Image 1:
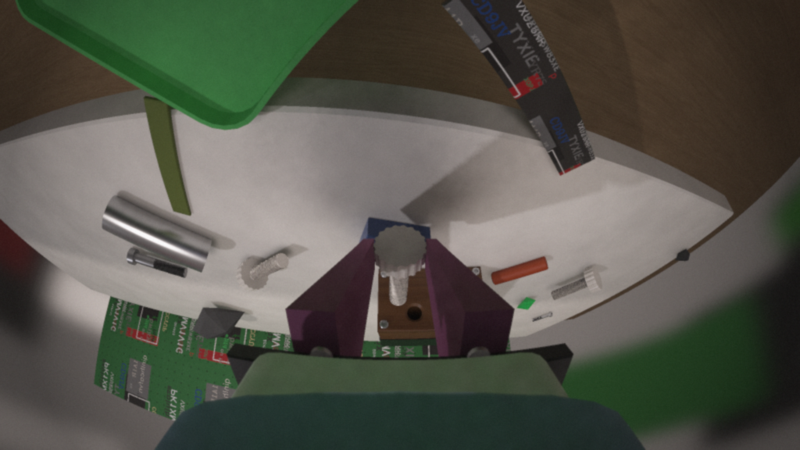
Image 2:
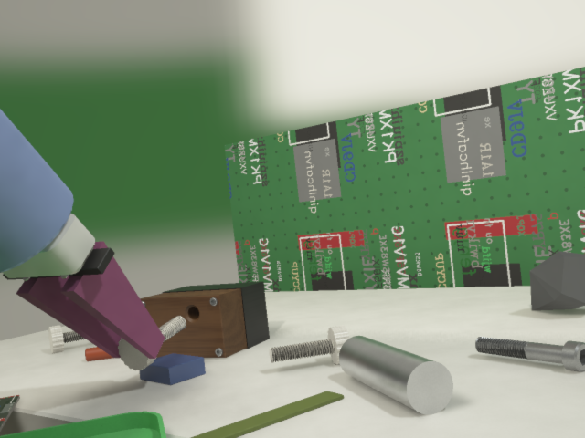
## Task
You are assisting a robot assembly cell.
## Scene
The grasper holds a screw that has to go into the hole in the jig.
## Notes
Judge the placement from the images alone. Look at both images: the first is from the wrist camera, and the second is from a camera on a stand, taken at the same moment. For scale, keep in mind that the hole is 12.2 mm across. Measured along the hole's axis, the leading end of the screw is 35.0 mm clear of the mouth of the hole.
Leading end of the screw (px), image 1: (398, 298)
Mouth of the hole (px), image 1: (414, 312)
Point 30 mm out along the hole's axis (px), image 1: (416, 301)
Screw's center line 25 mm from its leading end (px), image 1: (398, 279)
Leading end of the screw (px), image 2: (180, 322)
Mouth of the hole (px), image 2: (192, 313)
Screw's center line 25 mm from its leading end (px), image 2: (161, 334)
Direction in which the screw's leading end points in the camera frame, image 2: [0.44, -0.23, 0.87]
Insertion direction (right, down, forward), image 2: [0.44, -0.04, 0.90]
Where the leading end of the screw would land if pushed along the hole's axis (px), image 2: (204, 314)
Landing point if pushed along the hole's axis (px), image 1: (398, 311)
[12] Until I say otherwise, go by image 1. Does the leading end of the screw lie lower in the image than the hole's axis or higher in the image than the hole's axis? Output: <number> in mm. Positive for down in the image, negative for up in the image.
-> -1.0
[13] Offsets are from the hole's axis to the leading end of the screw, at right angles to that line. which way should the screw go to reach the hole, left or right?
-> right
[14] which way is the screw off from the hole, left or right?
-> left
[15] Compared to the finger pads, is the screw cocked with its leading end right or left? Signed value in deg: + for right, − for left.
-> -1
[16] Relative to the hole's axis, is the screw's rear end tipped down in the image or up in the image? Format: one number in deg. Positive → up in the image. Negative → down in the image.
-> +11
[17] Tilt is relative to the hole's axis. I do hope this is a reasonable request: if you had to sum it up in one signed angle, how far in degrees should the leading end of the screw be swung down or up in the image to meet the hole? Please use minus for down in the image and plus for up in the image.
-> +11°
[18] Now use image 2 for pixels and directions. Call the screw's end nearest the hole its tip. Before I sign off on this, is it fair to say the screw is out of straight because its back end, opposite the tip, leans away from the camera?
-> Yes
